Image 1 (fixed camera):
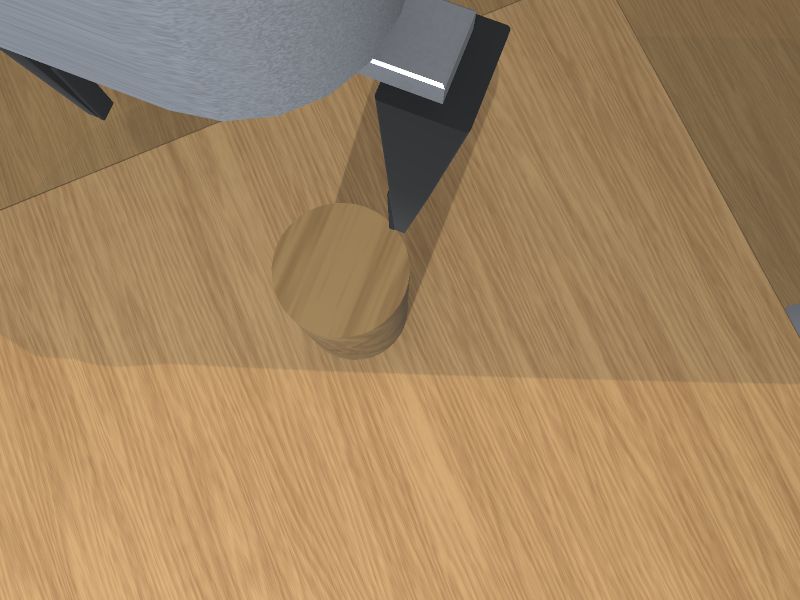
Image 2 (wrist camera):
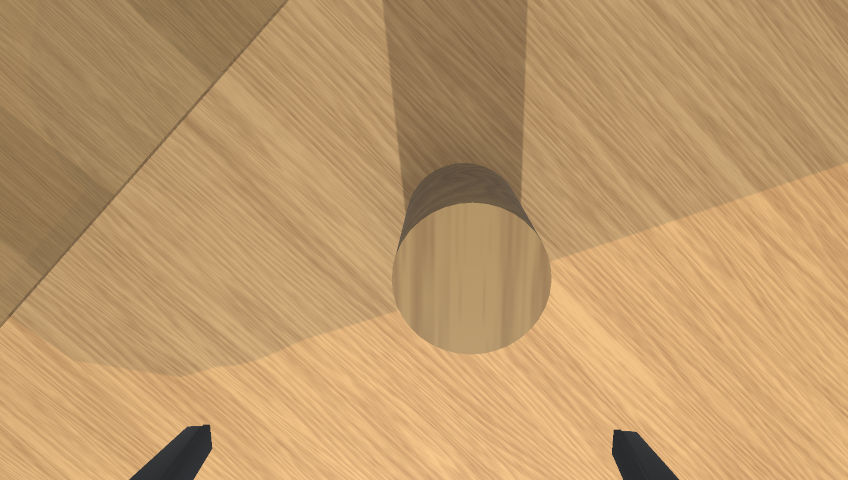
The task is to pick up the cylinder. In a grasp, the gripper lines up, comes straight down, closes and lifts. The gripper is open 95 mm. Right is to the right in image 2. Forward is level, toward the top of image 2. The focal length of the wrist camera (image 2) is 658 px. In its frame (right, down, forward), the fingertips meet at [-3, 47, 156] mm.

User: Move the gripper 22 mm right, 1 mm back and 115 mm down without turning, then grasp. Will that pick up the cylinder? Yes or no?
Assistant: No

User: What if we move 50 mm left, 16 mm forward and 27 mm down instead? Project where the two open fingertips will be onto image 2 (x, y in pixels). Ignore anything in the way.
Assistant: [61, 328] and [407, 331]

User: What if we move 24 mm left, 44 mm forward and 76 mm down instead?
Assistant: [208, 194] and [493, 195]

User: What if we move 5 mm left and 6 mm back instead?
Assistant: [192, 456] and [589, 461]

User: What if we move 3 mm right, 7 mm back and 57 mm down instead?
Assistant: [282, 360] and [576, 362]

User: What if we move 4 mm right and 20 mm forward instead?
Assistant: [219, 358] and [634, 362]

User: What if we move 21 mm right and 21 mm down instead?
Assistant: [315, 393] and [670, 397]

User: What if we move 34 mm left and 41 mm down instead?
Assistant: [145, 360] and [461, 363]
